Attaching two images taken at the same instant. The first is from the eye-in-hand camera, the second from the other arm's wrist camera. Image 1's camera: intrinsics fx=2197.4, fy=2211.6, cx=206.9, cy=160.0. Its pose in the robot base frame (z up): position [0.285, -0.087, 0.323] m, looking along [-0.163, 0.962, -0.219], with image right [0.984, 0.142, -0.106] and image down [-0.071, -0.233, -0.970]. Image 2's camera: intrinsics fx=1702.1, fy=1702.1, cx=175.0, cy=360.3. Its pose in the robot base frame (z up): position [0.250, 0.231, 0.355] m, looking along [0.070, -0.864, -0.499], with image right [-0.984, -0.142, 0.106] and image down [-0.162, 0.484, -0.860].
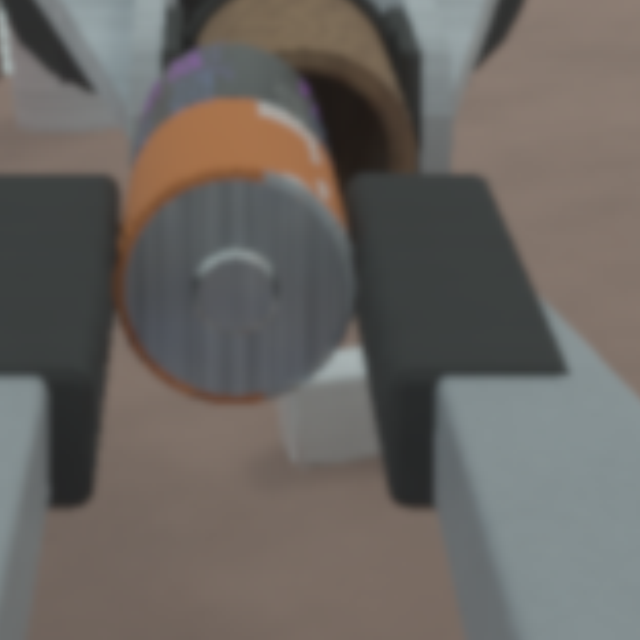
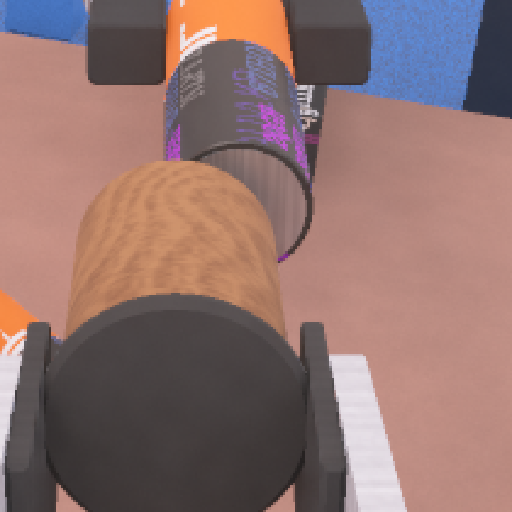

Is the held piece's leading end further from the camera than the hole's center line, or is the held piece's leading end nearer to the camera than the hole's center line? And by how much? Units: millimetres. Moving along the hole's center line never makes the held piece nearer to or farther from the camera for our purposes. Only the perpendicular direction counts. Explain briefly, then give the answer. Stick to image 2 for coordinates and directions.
Image 2: tip at (238, 211), hole at (175, 253)
Image 1: tip at (229, 130), hole at (301, 161)
Let g be the gap along the axis, d the offset away from image 2's camera, and s the offset to the right in image 2
s ≈ 6.1 mm
In image 2 it looks 4.0 mm out along the axis: 0.42 g - 0.91 d + 0.04 s = 4.0
In image 1 it looks -3.3 mm out along the axis: 0.26 g + 0.95 d - 0.2 s = -3.3
Solving: g = 2.6 mm, d = -2.9 mm
Final answer: nearer, 2.9 mm

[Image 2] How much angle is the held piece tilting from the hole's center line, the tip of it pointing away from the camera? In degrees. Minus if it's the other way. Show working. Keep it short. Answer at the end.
Tip at (238, 211)
50 mm back along its center line: (226, 24)
If it were straight, that would be at (224, 47)
The difference has a component of 23.5 px nearer to the camera
At about 8.07 px/mm, that's 23.5 / 8.07 = 2.9 mm
Its rear end leans asin(2.9 / 50) = 3° that way, so its tip points further from the camera
Final answer: 3

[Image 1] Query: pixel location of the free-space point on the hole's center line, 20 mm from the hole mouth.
(312, 231)

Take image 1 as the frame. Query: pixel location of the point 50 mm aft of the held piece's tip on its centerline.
(235, 288)

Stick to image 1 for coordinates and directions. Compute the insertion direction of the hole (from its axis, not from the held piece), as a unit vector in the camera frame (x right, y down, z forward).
[0.00, -0.25, 0.97]

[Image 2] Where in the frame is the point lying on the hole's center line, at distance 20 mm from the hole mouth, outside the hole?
(175, 173)

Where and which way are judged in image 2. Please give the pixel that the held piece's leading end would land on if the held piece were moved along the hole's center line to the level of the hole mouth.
(239, 222)

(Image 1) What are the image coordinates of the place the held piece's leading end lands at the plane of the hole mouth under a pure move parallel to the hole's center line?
(229, 123)

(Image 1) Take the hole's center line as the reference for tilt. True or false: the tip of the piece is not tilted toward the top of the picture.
True

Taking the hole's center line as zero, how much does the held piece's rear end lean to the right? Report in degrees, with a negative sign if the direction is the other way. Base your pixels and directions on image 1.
0
